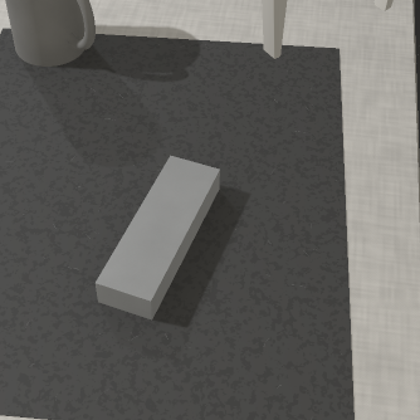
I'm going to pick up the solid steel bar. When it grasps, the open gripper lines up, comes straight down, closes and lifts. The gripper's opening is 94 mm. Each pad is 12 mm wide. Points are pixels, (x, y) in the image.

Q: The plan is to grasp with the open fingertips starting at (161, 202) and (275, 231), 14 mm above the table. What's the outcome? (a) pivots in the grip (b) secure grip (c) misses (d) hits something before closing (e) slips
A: d
